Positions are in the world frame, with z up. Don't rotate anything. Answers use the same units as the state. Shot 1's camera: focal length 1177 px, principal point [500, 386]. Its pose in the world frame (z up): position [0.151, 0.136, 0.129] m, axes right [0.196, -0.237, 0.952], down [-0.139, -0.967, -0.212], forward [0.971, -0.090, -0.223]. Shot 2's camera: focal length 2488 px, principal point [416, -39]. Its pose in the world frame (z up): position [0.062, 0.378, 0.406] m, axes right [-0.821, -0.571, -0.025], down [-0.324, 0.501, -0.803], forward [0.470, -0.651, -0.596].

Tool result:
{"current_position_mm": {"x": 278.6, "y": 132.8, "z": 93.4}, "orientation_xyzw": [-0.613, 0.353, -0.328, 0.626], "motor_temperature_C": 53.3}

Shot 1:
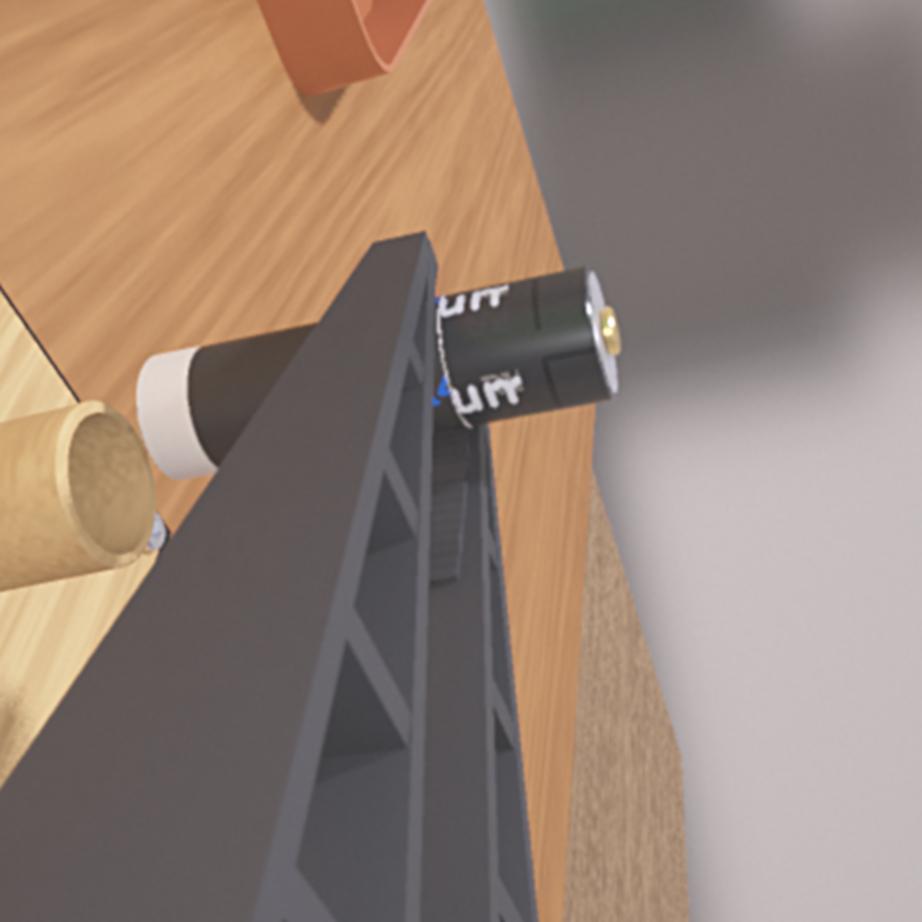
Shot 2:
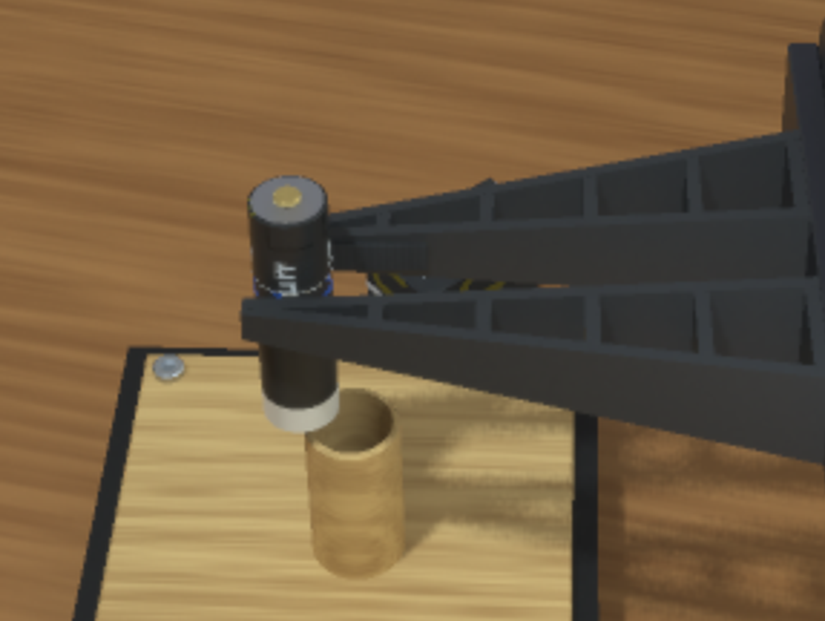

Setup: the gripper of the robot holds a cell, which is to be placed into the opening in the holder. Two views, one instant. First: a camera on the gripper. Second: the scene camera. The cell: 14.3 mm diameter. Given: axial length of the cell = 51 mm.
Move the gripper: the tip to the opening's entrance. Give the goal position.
{"x": 270.8, "y": 127.8, "z": 89.3}
